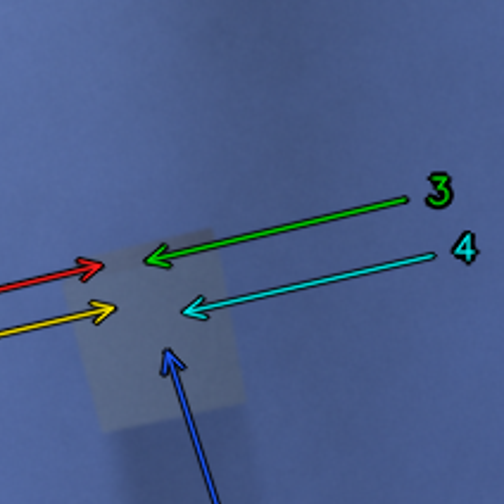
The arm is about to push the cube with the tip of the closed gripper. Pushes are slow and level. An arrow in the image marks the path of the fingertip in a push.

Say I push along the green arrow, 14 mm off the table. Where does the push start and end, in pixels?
From (405, 199) to (148, 260)

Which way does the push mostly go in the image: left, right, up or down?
left

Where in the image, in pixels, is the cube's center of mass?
(158, 327)

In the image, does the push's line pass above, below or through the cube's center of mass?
Above it

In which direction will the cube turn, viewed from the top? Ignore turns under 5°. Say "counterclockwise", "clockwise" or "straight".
counterclockwise
